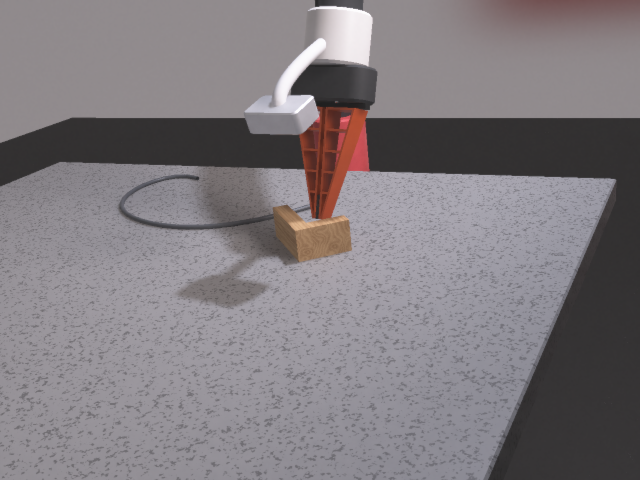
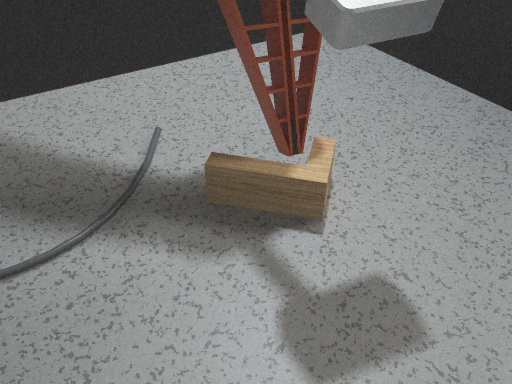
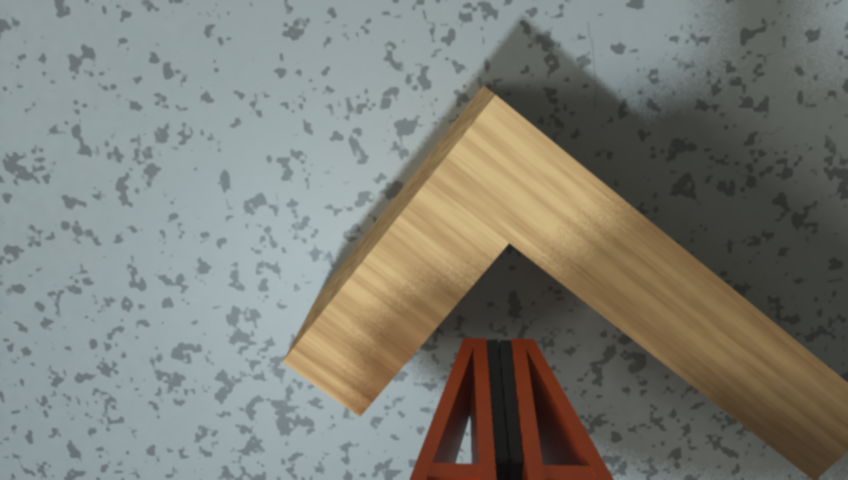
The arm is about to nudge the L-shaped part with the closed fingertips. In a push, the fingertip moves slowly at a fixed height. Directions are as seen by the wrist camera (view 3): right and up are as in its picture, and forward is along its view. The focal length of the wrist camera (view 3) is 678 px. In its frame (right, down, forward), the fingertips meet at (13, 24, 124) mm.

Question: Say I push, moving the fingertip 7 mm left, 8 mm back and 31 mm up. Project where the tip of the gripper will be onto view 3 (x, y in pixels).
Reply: (462, 200)

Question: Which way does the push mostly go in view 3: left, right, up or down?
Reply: up

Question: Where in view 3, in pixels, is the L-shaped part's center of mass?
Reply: (561, 271)

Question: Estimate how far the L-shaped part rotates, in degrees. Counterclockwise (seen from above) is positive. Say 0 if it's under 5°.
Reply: -23

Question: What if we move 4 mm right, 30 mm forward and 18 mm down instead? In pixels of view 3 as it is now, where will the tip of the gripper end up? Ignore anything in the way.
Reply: (497, 428)

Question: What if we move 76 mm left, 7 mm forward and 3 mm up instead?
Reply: (99, 352)

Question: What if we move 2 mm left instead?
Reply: (487, 373)

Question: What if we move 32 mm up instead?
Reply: (495, 198)

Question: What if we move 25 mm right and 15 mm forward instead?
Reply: (608, 359)

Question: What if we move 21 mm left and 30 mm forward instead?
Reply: (387, 345)

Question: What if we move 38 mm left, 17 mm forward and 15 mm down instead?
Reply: (301, 429)
